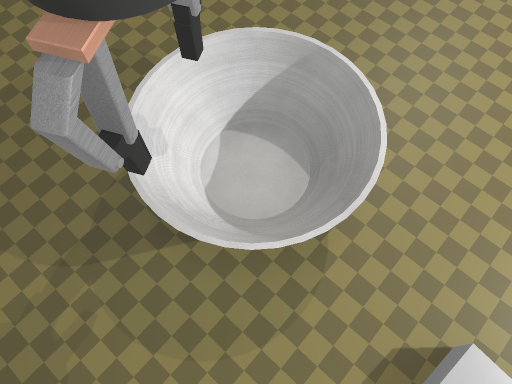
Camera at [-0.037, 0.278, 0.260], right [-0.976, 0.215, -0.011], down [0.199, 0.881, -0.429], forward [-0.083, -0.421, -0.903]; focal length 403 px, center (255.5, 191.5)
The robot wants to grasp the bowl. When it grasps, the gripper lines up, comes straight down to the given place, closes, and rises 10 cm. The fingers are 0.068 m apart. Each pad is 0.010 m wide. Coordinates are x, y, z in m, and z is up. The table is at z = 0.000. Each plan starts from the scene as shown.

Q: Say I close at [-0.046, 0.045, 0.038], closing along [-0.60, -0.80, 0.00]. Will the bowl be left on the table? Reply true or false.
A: true

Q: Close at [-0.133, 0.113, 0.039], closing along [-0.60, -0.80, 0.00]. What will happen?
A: It swings in the fingers, since they grip too far from its center of mass.
